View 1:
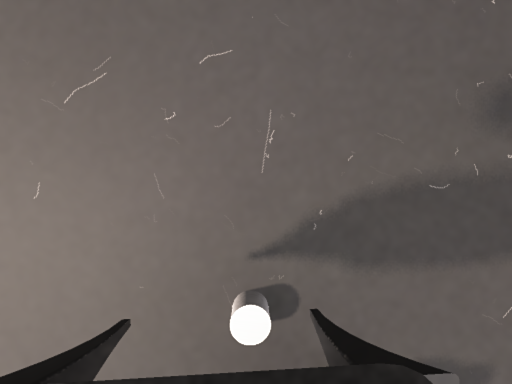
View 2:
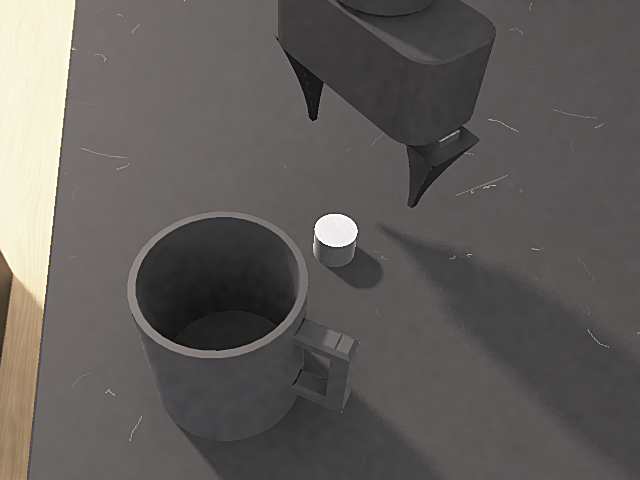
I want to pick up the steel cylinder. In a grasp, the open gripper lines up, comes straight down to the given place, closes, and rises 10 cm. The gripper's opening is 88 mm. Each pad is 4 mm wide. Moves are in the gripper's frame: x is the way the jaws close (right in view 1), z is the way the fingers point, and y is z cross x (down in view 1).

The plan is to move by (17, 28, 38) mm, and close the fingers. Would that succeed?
Yes.

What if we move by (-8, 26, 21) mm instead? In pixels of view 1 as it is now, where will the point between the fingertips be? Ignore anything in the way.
(213, 340)

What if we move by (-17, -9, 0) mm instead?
(185, 300)

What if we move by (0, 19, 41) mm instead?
(230, 309)

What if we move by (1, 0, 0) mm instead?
(222, 317)
